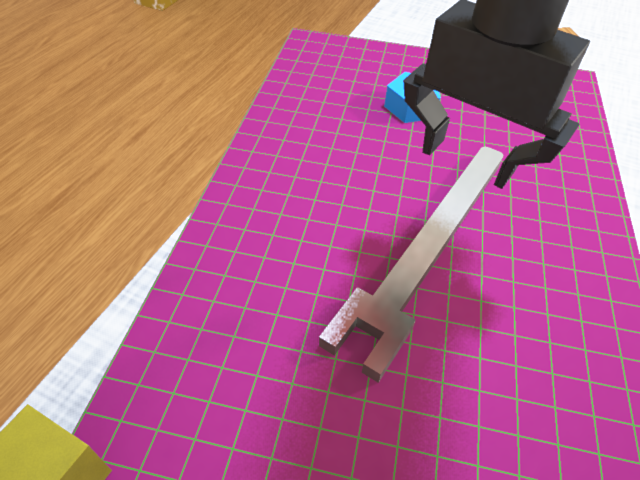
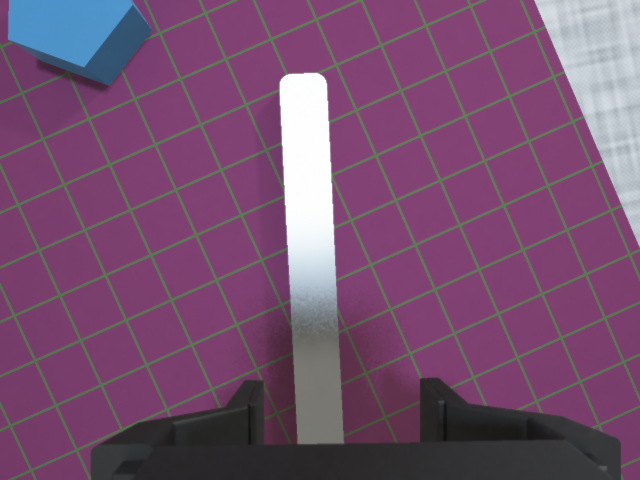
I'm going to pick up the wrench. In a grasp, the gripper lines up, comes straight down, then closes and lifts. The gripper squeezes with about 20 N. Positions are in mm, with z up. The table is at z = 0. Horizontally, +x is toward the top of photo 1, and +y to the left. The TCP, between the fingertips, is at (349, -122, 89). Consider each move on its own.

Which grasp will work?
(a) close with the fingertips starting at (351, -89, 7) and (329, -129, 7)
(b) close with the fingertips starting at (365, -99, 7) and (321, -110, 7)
(a)

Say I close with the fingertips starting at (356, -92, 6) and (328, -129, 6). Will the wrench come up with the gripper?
Yes

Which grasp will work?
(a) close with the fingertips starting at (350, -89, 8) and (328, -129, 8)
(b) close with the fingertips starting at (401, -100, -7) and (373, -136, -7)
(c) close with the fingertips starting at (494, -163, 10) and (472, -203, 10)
(a)

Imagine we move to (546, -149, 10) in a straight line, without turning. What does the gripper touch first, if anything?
The pentagonal block

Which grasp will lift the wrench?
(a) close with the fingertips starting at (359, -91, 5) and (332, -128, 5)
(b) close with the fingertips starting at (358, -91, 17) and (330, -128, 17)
(a)

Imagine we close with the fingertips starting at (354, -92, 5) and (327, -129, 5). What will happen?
It's held firmly, and lifts cleanly.

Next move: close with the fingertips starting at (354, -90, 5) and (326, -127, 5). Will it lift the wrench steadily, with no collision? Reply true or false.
true

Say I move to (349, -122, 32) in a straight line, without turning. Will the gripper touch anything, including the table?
No
